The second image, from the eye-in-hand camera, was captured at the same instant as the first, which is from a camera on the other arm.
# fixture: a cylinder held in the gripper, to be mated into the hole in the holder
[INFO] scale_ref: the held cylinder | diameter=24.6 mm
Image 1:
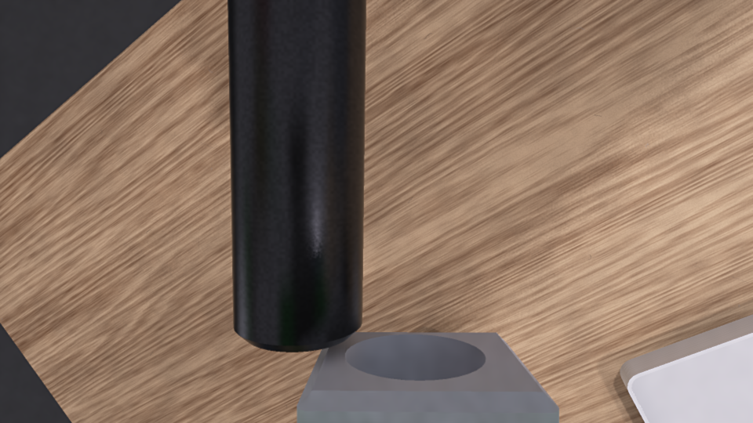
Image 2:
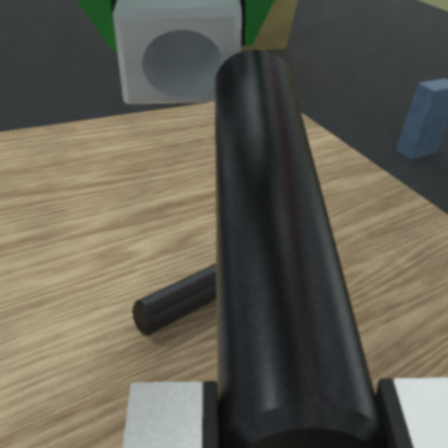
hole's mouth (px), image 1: (414, 354)
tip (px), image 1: (299, 331)
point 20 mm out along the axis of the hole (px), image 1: (414, 246)
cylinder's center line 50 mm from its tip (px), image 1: (298, 69)
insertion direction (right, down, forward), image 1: [0.00, 1.00, 0.03]
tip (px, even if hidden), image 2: (252, 80)
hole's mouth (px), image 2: (182, 65)
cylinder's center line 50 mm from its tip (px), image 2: (267, 187)
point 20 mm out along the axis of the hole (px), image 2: (180, 103)
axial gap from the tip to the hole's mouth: 2.8 mm
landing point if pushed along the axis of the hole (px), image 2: (252, 75)
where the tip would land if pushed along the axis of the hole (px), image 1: (299, 345)

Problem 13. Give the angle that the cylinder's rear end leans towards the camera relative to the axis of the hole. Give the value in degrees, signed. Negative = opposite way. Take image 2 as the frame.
+5

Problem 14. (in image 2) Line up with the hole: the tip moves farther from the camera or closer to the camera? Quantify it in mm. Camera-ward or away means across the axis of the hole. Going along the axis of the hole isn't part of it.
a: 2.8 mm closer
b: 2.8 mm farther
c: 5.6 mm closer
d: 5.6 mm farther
c

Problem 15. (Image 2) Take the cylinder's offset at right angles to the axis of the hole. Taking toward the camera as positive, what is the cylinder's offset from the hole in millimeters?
-5.6 mm

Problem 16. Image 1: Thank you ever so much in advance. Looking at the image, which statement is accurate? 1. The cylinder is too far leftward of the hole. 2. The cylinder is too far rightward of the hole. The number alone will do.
1

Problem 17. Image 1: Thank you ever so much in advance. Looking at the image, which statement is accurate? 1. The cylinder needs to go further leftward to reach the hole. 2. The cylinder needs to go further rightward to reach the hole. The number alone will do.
2
